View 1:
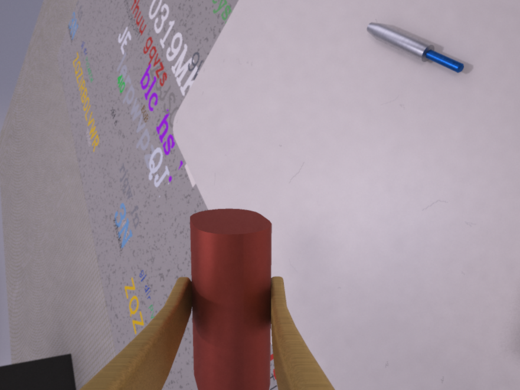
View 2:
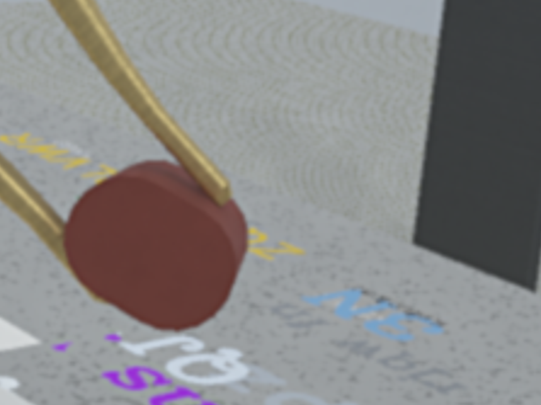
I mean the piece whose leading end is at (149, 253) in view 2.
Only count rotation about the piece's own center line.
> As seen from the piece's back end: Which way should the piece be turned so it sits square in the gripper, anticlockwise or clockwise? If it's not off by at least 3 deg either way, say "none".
anticlockwise
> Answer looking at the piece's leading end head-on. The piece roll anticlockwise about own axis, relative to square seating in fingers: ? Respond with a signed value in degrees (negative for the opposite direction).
18
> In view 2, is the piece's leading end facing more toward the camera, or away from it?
toward
